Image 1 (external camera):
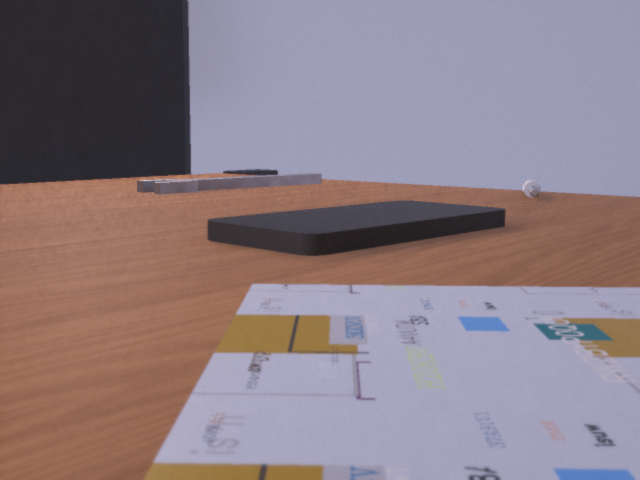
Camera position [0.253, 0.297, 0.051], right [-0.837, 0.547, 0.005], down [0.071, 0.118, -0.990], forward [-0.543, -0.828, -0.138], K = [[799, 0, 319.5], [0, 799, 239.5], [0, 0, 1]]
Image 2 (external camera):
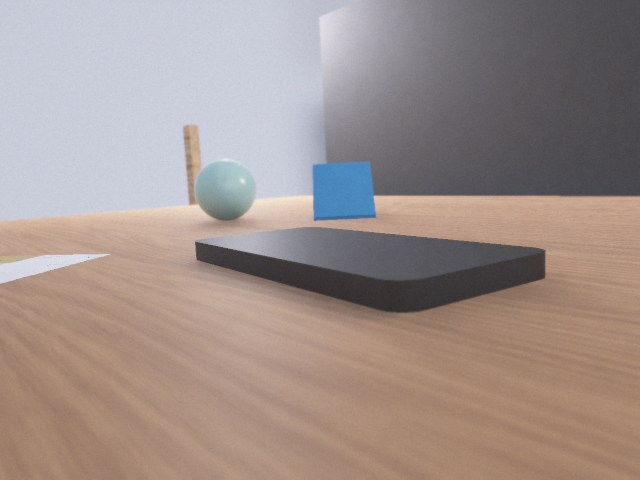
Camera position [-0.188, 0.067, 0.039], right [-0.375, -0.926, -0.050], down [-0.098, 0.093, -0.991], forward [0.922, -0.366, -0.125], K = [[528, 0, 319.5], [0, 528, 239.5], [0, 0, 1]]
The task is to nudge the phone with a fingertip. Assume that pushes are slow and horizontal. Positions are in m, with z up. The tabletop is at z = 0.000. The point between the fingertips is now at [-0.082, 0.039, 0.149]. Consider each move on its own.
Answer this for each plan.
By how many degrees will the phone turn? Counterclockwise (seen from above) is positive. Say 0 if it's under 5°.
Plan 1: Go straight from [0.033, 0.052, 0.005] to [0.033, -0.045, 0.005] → -36
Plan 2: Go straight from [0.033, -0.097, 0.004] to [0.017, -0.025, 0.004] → 0
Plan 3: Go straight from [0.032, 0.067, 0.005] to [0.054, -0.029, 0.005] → -34
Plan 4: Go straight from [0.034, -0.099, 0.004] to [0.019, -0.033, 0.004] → 0
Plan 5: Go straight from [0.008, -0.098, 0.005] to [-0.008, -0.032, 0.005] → -22
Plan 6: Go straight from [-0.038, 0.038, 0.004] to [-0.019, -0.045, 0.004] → 33
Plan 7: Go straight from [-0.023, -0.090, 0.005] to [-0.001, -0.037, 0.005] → -17
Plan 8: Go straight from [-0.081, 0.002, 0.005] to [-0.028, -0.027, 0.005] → 10
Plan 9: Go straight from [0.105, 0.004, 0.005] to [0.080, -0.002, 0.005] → 0
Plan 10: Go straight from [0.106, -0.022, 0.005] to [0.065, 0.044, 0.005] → 15
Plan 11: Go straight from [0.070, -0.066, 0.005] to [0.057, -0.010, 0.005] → 26
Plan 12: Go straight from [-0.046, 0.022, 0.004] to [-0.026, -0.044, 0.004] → 31
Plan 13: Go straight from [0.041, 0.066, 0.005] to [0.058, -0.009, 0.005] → -23
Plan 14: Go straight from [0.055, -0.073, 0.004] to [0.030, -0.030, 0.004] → 11
